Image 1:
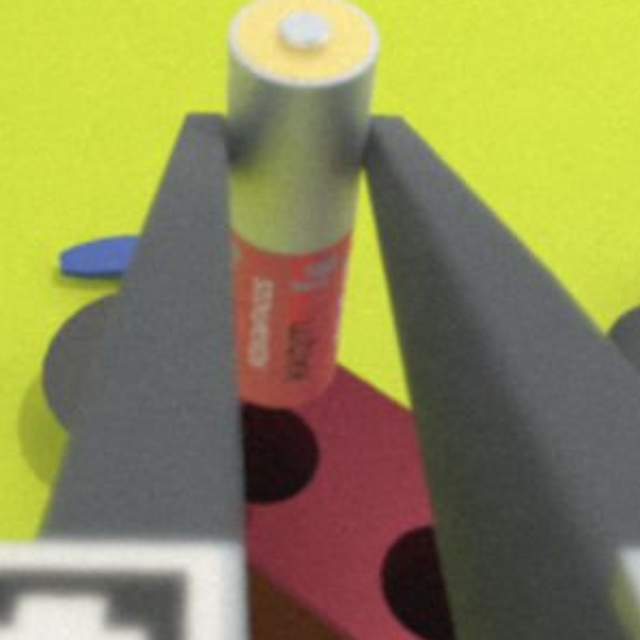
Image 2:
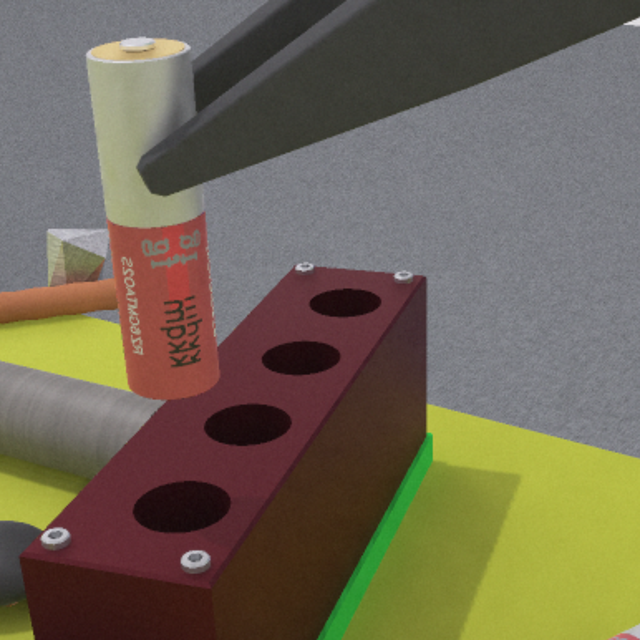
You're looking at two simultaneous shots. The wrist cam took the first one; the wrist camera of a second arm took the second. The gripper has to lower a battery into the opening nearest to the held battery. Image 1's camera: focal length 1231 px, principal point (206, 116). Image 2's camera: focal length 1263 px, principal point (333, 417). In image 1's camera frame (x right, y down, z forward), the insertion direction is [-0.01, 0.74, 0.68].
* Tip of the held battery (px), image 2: (174, 380)
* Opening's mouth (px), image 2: (182, 506)
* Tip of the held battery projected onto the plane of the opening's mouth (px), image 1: (268, 459)
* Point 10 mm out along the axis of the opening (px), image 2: (177, 464)
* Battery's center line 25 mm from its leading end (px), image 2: (161, 262)
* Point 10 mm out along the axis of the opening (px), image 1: (263, 418)
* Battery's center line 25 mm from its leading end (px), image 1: (285, 253)
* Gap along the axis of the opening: 28.5 mm
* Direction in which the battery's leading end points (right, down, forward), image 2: [0.04, 0.88, 0.47]
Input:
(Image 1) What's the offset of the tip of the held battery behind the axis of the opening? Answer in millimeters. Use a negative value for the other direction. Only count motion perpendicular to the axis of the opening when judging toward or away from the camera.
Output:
-1.4
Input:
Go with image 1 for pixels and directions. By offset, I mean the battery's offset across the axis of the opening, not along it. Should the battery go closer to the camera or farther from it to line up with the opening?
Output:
Farther
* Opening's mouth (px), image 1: (260, 451)
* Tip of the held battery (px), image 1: (277, 359)
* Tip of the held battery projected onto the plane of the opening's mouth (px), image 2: (187, 501)
